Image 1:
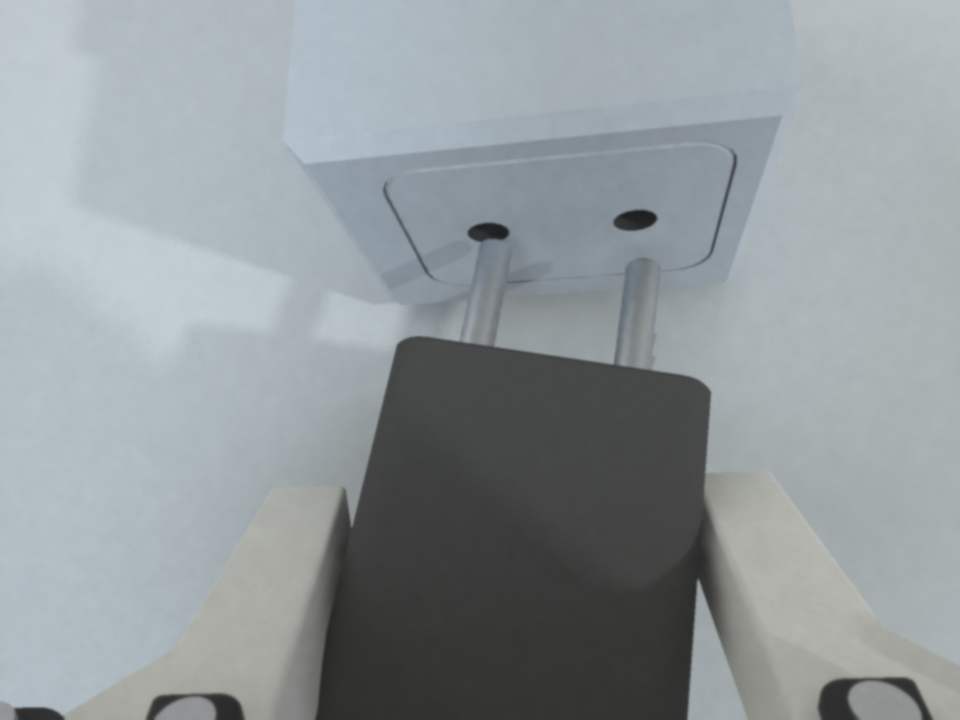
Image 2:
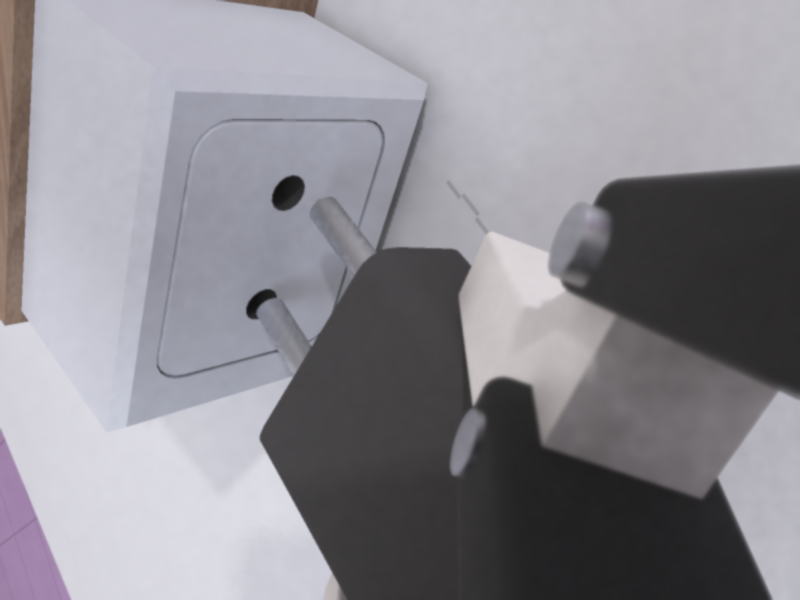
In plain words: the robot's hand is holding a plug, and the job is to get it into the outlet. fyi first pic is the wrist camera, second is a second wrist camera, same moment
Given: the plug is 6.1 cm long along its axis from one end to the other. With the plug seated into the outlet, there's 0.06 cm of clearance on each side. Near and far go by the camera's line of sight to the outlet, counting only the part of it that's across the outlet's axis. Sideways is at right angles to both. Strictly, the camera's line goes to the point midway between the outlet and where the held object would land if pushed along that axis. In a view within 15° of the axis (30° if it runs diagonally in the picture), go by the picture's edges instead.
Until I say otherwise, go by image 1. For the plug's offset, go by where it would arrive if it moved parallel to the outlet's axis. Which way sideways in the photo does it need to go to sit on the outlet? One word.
left

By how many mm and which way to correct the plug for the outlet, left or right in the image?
1 mm left

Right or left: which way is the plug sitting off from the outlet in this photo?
right

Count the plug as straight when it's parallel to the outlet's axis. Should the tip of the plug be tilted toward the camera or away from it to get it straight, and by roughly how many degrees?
Toward the camera, 5°

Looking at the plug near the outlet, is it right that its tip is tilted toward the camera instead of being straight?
No

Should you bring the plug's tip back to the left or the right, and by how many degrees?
The left, 10°

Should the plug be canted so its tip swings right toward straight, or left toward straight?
Left

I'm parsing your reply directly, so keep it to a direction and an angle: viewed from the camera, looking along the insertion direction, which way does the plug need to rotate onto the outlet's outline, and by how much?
counterclockwise 6°

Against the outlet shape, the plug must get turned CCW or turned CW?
CCW
